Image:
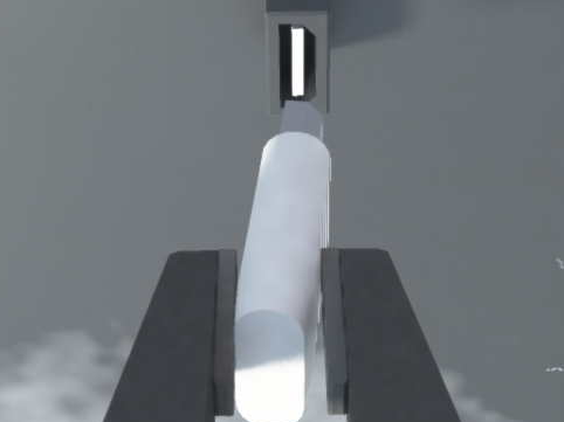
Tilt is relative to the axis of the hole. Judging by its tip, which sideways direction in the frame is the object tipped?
Right
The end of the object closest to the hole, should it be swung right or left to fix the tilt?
It should be swung left.
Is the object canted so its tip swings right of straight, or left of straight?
Right
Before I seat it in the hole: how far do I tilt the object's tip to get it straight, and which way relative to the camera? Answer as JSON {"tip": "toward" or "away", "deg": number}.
{"tip": "toward", "deg": 5}
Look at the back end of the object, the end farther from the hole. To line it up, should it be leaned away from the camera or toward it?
Away
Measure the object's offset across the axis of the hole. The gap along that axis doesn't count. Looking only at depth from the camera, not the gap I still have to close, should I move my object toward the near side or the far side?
Toward the near side.
